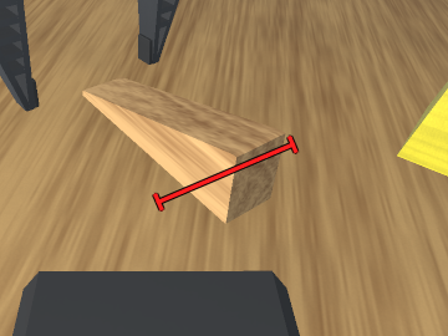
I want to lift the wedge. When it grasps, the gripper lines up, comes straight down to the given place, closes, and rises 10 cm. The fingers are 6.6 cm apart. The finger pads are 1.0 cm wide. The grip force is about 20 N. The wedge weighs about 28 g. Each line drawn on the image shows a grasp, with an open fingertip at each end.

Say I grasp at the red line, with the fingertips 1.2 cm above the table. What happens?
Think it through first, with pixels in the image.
Open fingertips: (158, 202) and (292, 144)
Way in: clear.
The fingers overlap it by 1.9 cm from their tips.
Width at the pads: 2.4 cm
Once gripped, the pads press on it head-on.
Weight: about 28 g
Center of mass: (186, 137), 2.7 cm horizontally from the middle of where it's gripped
The pads can hold that.
Answer: It's held firmly, and lifts cleanly.
